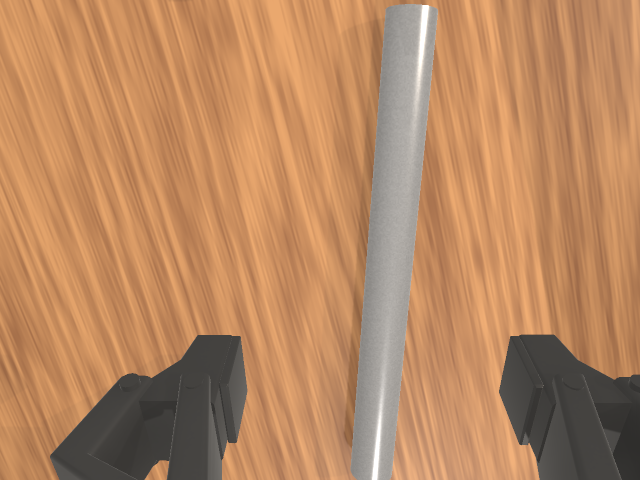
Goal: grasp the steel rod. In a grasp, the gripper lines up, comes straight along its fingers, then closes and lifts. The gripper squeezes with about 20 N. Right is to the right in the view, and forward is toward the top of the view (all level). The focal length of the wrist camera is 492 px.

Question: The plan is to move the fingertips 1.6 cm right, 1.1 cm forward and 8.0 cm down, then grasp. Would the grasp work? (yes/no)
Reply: no

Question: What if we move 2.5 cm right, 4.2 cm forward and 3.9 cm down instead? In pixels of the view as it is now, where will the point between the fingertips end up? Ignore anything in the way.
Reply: (443, 192)

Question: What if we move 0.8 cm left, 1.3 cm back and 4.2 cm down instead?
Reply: (340, 341)

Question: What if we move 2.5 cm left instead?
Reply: (284, 362)

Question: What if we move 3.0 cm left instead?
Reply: (267, 362)

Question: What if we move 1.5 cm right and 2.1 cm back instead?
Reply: (423, 432)

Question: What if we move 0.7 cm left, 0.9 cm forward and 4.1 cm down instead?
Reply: (345, 286)

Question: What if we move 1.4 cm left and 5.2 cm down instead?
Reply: (327, 298)

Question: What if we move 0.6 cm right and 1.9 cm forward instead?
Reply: (398, 300)
